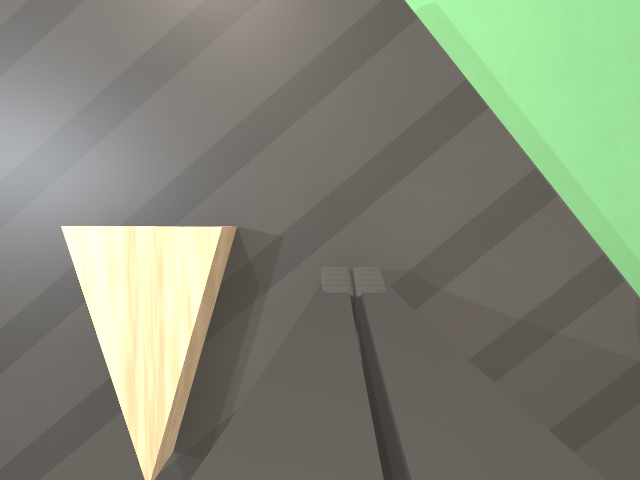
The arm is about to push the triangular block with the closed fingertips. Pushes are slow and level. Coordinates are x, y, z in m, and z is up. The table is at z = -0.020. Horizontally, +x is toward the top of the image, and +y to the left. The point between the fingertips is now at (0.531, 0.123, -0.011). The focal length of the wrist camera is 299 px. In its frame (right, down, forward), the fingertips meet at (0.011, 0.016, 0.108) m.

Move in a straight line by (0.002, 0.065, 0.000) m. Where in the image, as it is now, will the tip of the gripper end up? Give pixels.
(172, 278)

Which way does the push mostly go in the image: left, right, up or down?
left

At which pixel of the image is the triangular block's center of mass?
(157, 309)

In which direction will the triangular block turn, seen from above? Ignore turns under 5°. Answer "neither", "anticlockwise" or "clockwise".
anticlockwise
